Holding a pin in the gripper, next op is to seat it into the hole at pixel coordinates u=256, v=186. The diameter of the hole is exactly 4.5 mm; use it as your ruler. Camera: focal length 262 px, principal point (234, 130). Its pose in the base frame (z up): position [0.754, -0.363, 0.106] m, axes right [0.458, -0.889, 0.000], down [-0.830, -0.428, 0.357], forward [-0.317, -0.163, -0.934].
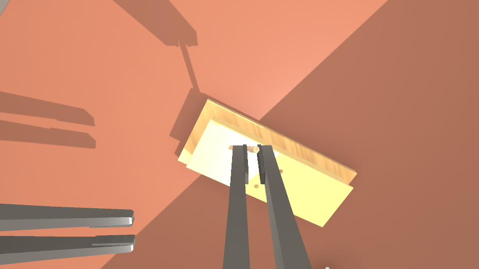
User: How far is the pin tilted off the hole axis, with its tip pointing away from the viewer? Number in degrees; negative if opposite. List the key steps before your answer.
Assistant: Tip at (230, 147)
30 mm back along its center line: (244, 148)
If it were straight, that would be at (230, 166)
The difference has a component of 13.5 px toward the viewer
At about 1.29 px/mm, that's 13.5 / 1.29 = 10.5 mm
Its tail end leans asin(10.5 / 30) = 20° that way, so its tip points away from the viewer
Answer: 20
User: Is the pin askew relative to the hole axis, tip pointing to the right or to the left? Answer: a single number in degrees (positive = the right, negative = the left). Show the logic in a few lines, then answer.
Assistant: Tip at (230, 147)
30 mm back along its center line: (244, 148)
If it were straight, that would be at (230, 166)
The difference has a component of 15.7 px to the right
At about 1.44 px/mm, that's 15.7 / 1.44 = 10.9 mm
Its tail end leans asin(10.9 / 30) = 21° that way, so its tip points to the left
Answer: -21
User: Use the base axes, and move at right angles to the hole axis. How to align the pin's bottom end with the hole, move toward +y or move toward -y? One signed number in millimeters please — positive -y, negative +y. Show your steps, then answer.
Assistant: Move to the right ≈ 19.5 mm, along [0.52, -0.85, 0.00]
Move away from the viewer ≈ 48.9 mm, along [-0.85, -0.52, 0.00]
y: 19.5 × -0.85 + 48.9 × -0.52 = -42.0 mm
Answer: 42.0
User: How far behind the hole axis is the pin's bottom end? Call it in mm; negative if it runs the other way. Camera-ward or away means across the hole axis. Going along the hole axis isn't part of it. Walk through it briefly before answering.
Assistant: Tip at (230, 147), hole at (256, 186)
Gap along the axis ≈ 17.4 mm
Pushed straight in, it lands at (231, 139)
Its miss has a component of 48.4 px toward the viewer
Scale that way ≈ 0.99 px/mm
Offset = 48.4 / 0.99 = 48.9 mm
Answer: -48.9
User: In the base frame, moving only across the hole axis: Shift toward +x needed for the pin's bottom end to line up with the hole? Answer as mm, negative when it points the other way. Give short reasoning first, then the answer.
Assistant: Move to the right ≈ 19.5 mm, along [0.52, -0.85, 0.00]
Move away from the viewer ≈ 48.9 mm, along [-0.85, -0.52, 0.00]
x: 19.5 × 0.52 + 48.9 × -0.85 = -31.4 mm
Answer: -31.4
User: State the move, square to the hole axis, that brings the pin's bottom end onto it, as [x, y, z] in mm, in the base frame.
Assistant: [-31.4, -42.2, 0.0]
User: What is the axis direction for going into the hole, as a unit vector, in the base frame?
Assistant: [0.00, 0.00, -1.00]
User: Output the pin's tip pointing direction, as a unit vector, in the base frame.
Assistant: [-0.49, 0.13, -0.86]
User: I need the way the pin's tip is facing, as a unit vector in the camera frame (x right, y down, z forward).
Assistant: [-0.34, 0.04, 0.94]
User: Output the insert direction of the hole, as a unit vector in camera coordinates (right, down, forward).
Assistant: [0.00, -0.36, 0.93]
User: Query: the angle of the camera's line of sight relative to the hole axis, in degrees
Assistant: 33 deg
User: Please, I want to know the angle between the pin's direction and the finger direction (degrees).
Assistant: 36 deg
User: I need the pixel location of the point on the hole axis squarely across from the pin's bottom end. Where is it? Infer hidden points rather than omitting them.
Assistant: (257, 197)
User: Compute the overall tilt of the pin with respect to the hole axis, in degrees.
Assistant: 30 deg
